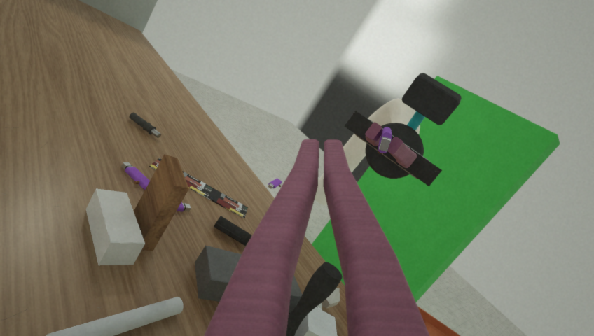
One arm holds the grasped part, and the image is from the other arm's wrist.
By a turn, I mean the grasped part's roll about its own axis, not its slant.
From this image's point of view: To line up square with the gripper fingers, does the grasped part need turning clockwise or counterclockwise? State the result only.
Clockwise

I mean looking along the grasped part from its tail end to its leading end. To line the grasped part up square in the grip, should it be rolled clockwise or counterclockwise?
Counterclockwise

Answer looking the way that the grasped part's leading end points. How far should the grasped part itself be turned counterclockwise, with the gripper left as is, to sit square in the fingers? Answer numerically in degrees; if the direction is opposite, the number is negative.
18

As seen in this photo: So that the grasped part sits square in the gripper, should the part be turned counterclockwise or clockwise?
Clockwise
